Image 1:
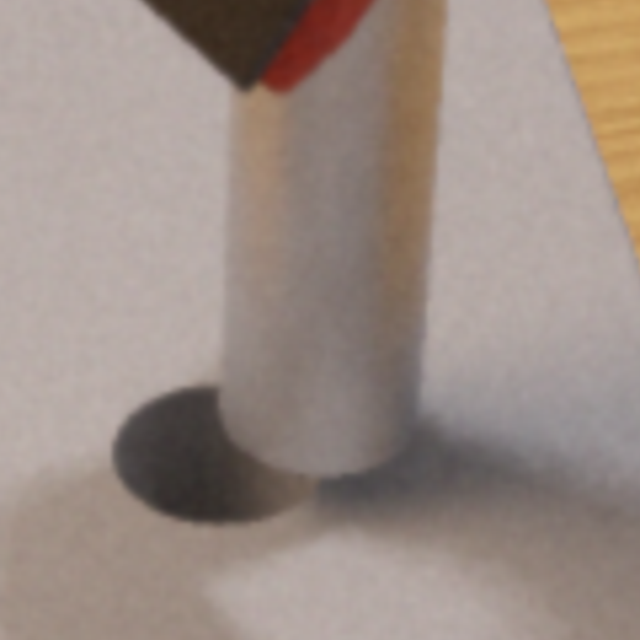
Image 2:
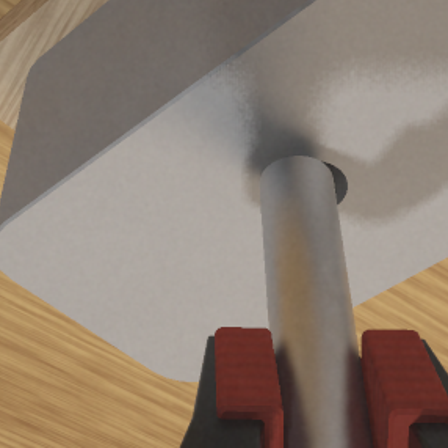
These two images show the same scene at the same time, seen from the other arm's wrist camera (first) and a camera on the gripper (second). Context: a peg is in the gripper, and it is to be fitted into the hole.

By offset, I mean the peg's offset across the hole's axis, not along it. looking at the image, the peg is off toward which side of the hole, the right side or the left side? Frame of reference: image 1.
the right side
